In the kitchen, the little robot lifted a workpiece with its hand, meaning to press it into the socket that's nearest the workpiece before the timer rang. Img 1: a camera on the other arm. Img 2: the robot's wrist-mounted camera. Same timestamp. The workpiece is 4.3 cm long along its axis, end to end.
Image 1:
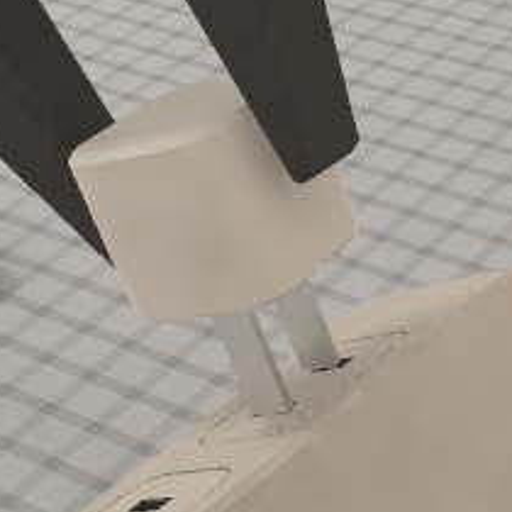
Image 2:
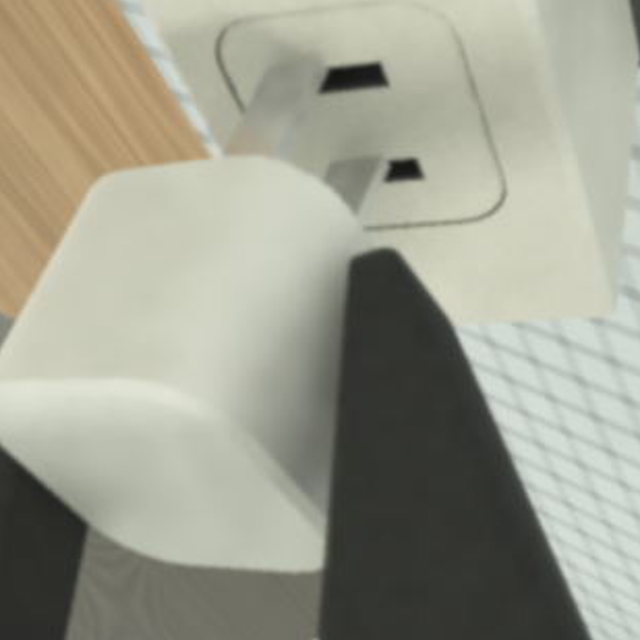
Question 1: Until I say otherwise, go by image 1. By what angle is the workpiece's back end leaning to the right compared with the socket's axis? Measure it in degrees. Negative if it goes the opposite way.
+5
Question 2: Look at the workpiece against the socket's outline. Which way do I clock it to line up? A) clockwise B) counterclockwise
A
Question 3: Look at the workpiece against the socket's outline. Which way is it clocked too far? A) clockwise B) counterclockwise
B
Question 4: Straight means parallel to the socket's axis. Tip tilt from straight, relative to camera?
8° away from the camera.
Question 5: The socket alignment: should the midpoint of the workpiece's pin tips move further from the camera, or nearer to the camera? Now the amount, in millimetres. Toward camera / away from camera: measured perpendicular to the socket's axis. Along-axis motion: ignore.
Further, 3.7 mm
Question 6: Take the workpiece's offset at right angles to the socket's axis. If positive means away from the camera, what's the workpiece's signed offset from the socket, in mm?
-3.7 mm
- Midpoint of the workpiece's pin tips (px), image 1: [298, 389]
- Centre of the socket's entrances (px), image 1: [303, 386]
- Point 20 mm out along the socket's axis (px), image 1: [239, 265]
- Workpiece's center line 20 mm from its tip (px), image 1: [247, 265]
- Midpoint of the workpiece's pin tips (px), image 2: [331, 114]
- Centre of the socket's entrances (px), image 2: [365, 126]
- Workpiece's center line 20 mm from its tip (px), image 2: [256, 273]
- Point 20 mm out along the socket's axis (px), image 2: [329, 285]
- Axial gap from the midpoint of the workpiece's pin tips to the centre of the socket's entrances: 0.9 mm
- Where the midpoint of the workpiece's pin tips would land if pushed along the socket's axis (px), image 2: [332, 108]
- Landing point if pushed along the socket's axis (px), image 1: [301, 395]
